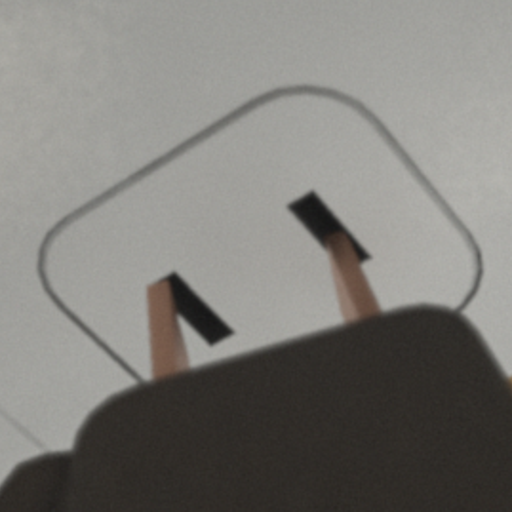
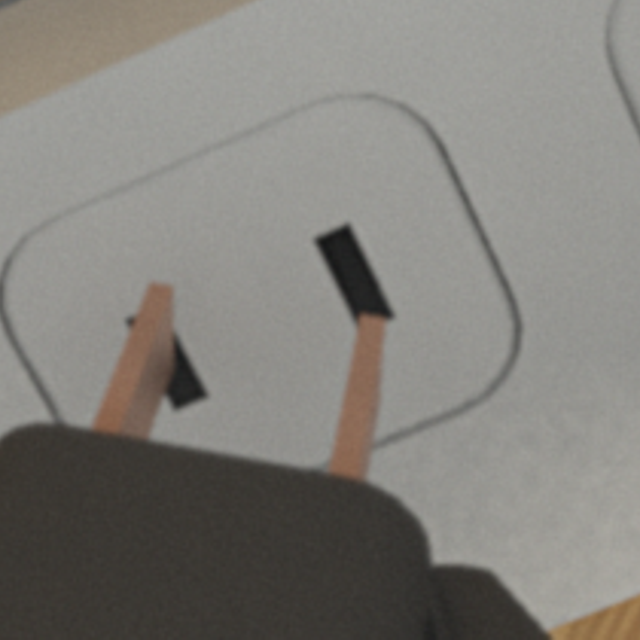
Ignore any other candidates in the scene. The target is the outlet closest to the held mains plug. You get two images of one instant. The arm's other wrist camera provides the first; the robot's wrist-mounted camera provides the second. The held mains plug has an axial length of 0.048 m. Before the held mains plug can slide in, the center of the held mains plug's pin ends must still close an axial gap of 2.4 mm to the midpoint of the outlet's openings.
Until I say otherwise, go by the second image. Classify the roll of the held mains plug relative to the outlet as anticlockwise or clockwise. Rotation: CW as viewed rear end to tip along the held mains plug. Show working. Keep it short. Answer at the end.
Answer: Across its tip, its midline runs from (151, 320) to (383, 358)
Matched to the outlet, that would run from (162, 362) to (374, 313)
So it's rolled about 26° clockwise
Final answer: clockwise

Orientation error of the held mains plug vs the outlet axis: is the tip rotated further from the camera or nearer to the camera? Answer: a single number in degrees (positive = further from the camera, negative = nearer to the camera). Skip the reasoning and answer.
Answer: -4

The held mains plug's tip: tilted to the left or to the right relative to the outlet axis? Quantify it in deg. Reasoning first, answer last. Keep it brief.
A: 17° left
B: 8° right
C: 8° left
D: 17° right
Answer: Tip at (265, 338)
20 mm back along its center line: (195, 587)
If it were straight, that would be at (311, 555)
The difference has a component of 120.8 px to the left
At about 20.25 px/mm, that's 120.8 / 20.25 = 6.0 mm
Its rear end leans asin(6.0 / 20) = 17° that way, so its tip points to the right
Final answer: D
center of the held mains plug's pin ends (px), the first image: (255, 293)
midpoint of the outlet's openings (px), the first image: (259, 271)
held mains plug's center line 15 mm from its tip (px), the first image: (289, 421)
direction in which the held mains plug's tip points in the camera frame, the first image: [-0.25, -0.28, 0.93]
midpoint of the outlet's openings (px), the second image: (260, 318)
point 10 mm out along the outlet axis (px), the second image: (279, 411)
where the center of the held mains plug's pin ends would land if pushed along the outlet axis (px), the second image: (261, 318)
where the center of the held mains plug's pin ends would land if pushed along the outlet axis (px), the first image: (259, 271)
